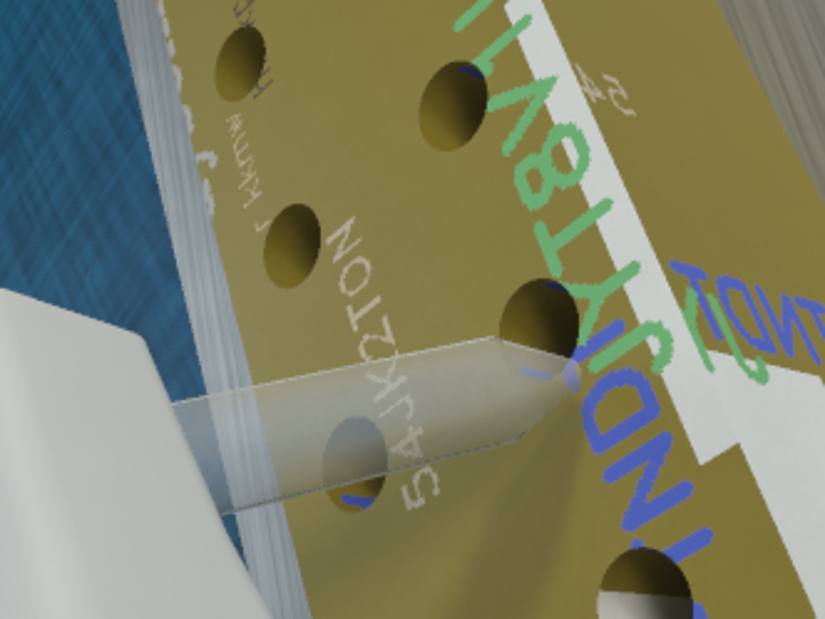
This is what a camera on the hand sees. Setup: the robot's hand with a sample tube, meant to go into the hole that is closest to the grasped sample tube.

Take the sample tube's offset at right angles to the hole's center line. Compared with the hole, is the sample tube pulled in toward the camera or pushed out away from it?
Pulled in

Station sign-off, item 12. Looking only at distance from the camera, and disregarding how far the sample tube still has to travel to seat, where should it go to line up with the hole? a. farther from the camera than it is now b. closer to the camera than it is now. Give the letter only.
a

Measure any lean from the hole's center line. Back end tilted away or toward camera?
away

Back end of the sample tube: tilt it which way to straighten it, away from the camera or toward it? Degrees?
Toward the camera, 10°

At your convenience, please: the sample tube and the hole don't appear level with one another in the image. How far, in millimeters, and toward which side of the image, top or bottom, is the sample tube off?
Toward the bottom, 3.1 mm

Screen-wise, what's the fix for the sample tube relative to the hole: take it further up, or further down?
Take it further up on the screen.

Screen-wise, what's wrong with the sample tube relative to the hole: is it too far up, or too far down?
It's too far down on the screen.

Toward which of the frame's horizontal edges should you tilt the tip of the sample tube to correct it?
Toward the bottom edge
